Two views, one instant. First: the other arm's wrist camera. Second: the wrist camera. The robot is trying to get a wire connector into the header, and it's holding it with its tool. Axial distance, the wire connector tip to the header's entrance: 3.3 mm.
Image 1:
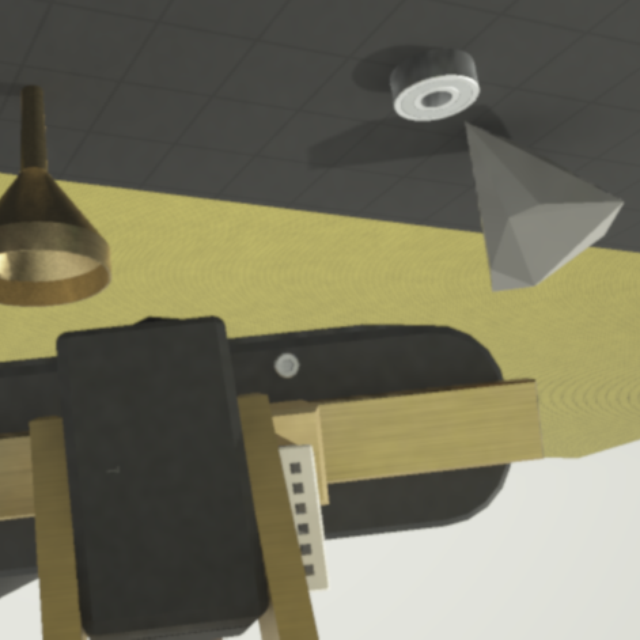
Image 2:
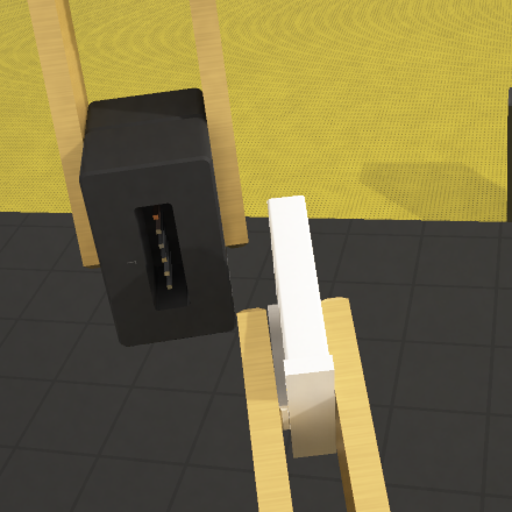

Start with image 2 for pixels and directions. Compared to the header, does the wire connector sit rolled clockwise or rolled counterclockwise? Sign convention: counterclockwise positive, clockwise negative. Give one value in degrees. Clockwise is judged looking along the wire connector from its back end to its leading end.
0
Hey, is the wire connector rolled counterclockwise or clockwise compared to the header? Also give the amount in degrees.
0 deg
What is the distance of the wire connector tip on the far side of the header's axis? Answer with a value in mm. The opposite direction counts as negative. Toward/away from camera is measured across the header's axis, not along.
-3
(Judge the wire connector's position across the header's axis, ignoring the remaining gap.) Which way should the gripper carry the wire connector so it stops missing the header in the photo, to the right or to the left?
It should carry it to the left.
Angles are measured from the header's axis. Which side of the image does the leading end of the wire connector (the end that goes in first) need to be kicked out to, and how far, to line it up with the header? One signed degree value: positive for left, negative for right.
3°
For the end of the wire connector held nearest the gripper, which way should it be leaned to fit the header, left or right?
right
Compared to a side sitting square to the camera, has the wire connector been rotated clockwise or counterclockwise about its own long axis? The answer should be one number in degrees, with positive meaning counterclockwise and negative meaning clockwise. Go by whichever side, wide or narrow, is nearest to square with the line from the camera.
-2
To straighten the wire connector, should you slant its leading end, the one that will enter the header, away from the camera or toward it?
away
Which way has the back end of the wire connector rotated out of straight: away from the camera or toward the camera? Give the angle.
Away from the camera, 14°
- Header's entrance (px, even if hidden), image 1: (154, 511)
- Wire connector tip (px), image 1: (302, 518)
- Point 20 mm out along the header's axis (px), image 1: (153, 539)
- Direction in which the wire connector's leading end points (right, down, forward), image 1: [0.07, -0.14, -0.99]
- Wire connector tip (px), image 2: (288, 239)
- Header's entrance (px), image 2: (163, 259)
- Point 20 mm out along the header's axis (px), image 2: (165, 350)
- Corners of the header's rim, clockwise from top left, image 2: (132, 208), (171, 202), (190, 305), (155, 311)
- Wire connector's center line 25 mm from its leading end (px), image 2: (309, 392)
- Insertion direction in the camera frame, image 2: [-0.13, -0.55, 0.83]
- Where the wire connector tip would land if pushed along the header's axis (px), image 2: (285, 227)
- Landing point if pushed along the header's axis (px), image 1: (305, 513)
